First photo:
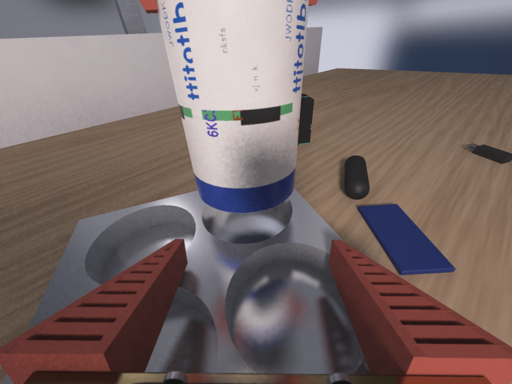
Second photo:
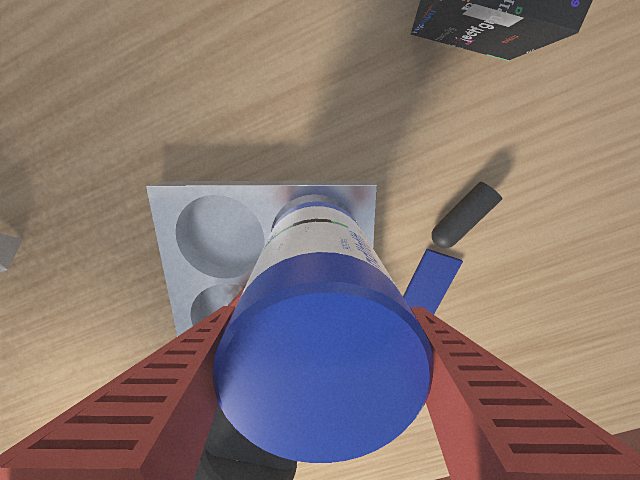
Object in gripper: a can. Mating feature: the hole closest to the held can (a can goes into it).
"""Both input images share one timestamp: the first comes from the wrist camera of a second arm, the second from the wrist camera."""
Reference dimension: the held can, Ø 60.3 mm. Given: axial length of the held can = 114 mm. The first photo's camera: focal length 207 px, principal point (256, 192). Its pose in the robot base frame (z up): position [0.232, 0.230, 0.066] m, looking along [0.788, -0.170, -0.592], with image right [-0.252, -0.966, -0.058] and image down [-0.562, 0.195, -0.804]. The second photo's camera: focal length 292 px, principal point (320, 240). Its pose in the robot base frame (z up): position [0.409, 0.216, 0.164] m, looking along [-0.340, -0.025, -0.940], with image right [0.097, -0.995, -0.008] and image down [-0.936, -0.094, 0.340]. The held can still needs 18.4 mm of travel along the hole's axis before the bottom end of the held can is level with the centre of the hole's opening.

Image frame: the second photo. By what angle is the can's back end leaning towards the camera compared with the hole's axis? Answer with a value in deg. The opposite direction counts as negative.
2

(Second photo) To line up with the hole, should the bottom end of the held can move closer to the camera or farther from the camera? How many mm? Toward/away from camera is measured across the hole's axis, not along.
0.5 mm farther

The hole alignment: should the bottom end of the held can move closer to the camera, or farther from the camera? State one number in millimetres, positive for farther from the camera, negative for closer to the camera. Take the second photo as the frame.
0.5

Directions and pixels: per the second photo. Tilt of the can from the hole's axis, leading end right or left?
Left

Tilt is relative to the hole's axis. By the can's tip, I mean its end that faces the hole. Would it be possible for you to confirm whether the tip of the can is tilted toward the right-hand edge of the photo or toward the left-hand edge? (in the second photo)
It is tilted toward the left-hand edge.

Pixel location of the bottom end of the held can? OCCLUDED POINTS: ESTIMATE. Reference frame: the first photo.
(246, 185)

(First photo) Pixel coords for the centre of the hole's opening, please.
(247, 208)

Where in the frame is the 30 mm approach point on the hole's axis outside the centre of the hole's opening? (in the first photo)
(243, 170)

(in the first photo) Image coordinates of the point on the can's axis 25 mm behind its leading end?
(243, 148)

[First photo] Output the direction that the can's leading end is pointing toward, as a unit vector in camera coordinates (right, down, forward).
[0.03, 0.83, 0.55]

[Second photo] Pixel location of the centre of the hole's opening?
(315, 238)

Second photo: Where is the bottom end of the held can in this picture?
(316, 247)

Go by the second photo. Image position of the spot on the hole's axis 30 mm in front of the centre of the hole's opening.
(313, 255)

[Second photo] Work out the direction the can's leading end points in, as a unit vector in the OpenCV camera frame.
[-0.03, -0.30, 0.95]

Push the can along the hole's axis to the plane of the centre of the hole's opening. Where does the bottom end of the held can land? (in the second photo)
(316, 238)

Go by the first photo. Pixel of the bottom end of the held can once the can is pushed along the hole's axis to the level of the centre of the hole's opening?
(248, 207)
